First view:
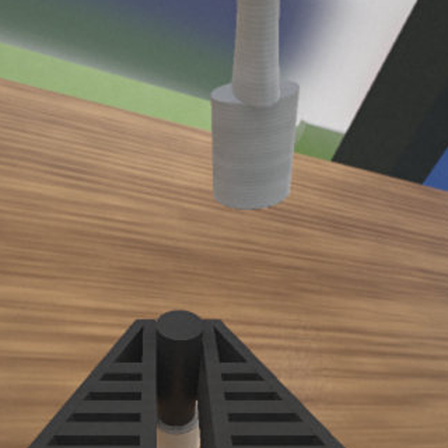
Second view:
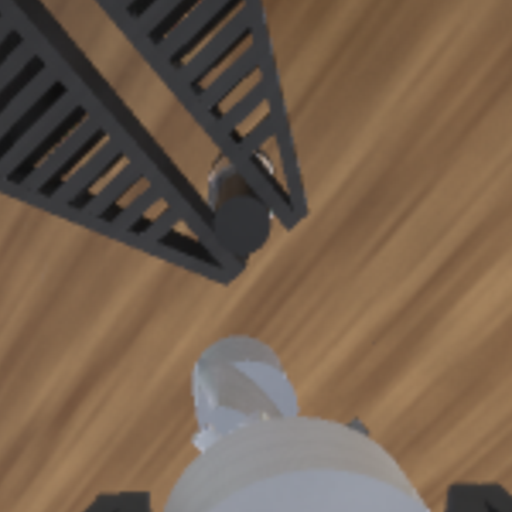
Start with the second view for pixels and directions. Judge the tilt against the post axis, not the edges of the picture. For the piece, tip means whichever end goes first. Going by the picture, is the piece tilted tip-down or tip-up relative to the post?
tip-down
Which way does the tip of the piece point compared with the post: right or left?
Left
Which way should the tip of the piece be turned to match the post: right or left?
Right
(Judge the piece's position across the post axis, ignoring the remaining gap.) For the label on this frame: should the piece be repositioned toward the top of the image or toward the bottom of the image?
Top
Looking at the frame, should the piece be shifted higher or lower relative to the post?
Higher
